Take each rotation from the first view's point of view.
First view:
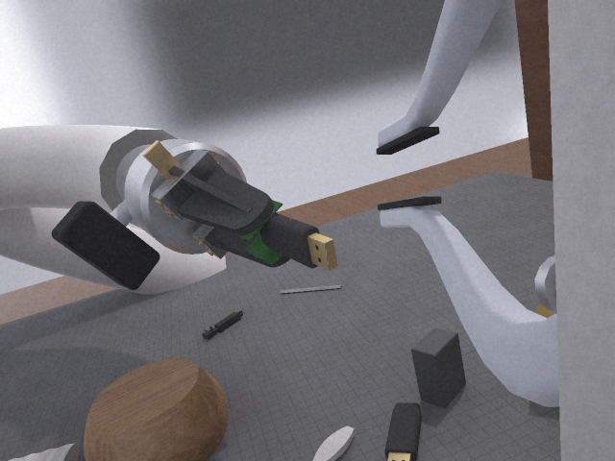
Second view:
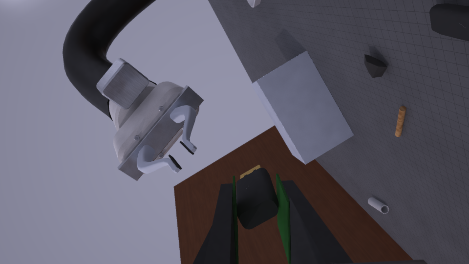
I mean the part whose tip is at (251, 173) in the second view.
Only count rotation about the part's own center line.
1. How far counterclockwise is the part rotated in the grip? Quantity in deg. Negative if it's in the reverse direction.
-28
